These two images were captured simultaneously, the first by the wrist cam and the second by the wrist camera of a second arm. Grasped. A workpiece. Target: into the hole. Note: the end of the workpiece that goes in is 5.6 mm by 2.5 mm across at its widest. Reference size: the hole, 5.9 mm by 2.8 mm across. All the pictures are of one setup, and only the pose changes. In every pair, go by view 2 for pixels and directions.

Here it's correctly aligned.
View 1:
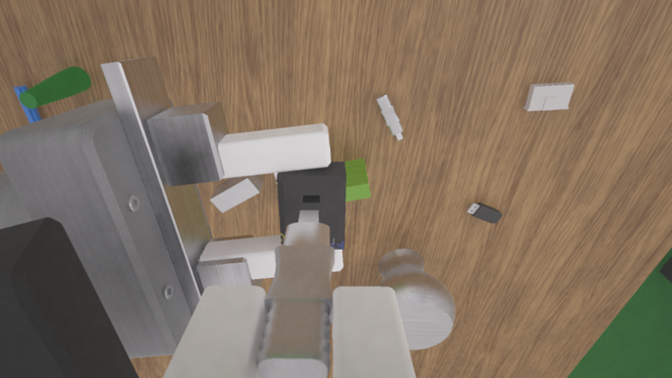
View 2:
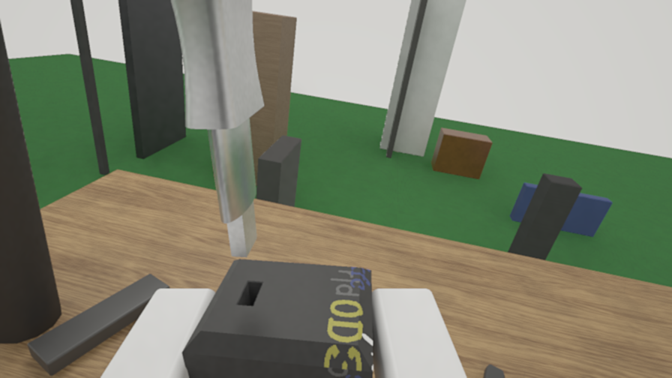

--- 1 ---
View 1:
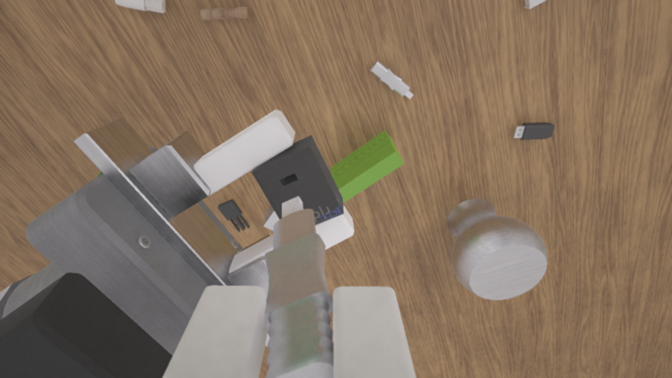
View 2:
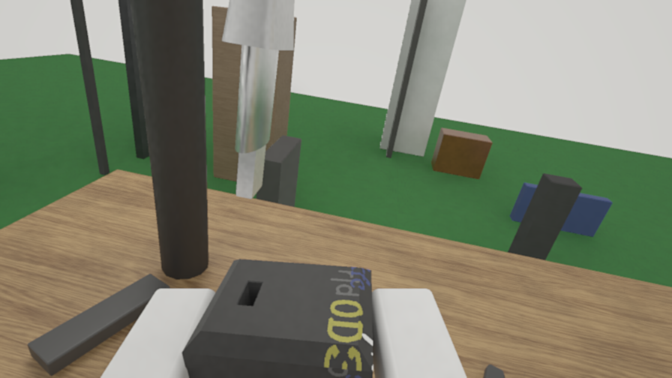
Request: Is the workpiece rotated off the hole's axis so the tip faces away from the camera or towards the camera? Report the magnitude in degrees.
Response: 0°
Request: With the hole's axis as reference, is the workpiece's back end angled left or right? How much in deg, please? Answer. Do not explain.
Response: Right, 10°
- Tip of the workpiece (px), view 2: [249, 191]
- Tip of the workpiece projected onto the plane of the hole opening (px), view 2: [258, 281]
